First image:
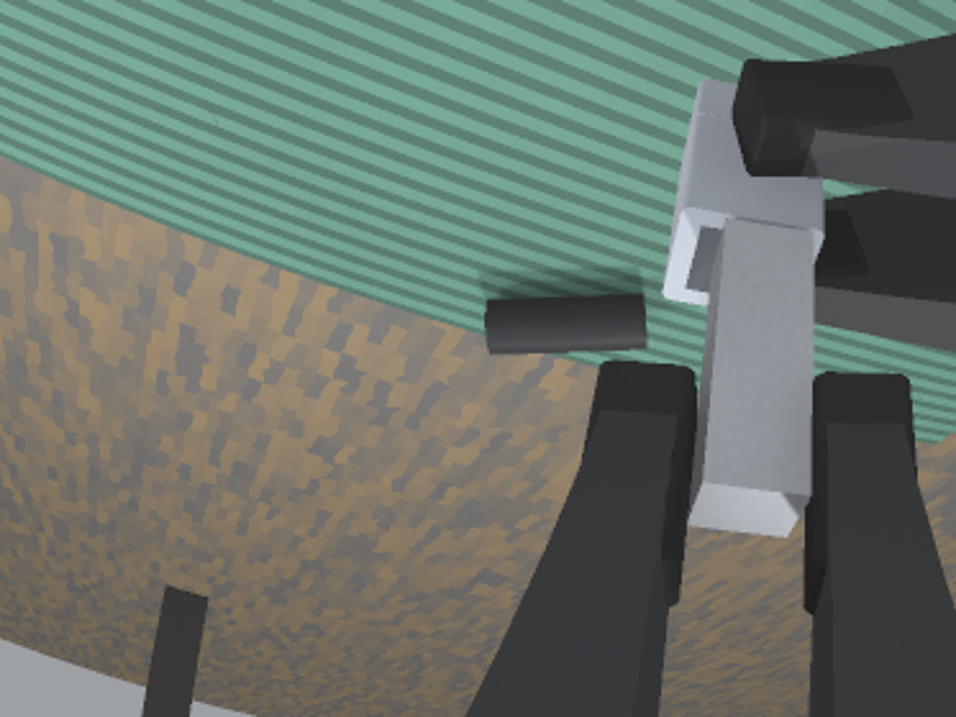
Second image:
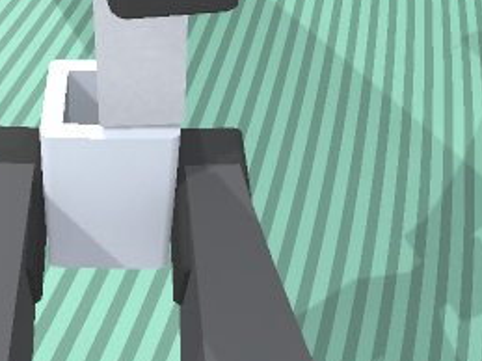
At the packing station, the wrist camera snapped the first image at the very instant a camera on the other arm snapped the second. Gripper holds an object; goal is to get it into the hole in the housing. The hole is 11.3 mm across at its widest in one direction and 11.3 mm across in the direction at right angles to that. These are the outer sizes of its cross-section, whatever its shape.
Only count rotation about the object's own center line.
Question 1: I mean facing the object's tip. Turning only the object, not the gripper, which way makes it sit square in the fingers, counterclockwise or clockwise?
Clockwise
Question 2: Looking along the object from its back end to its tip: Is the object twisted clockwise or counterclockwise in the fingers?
Clockwise
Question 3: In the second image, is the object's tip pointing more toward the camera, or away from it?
Away
